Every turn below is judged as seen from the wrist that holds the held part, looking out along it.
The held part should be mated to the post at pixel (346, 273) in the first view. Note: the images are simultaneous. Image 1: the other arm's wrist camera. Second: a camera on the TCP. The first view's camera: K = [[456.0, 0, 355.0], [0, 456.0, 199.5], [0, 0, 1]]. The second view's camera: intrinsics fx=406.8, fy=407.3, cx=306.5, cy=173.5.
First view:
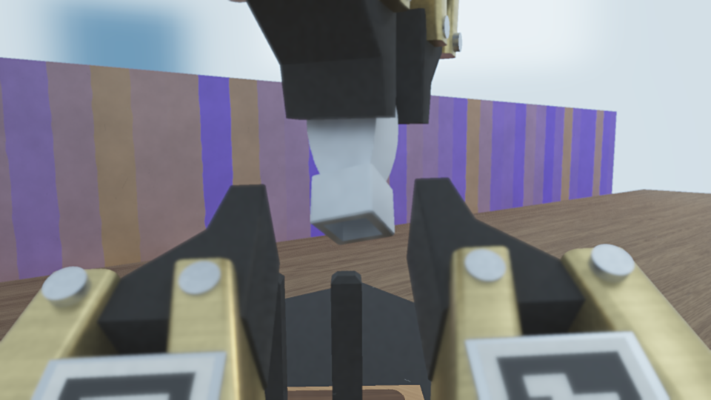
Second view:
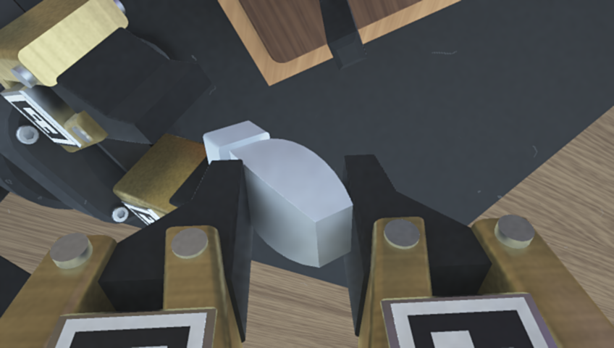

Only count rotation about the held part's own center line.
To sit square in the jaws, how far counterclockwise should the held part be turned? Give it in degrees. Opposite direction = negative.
-4
